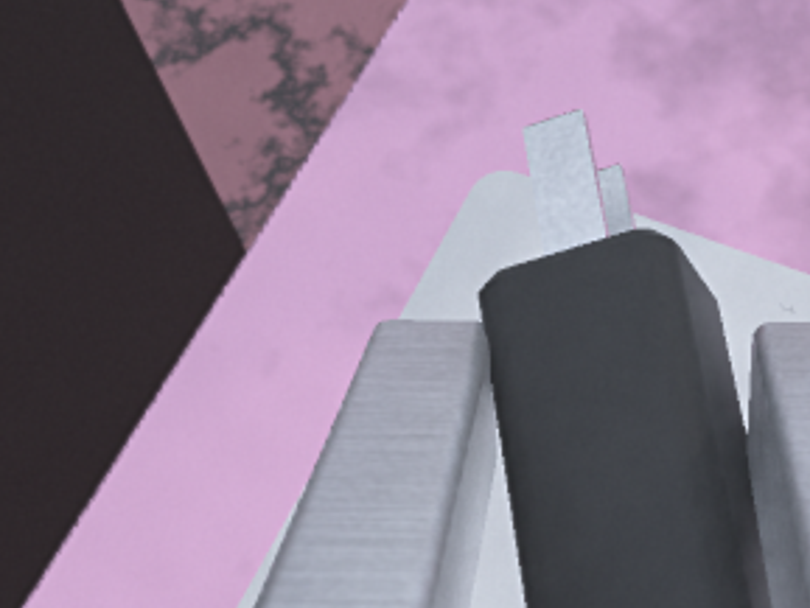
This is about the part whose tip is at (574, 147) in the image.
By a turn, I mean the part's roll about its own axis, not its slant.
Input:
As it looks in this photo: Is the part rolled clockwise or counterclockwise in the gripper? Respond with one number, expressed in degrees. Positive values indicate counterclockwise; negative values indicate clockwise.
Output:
18

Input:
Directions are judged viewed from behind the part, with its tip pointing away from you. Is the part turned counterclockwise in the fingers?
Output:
yes
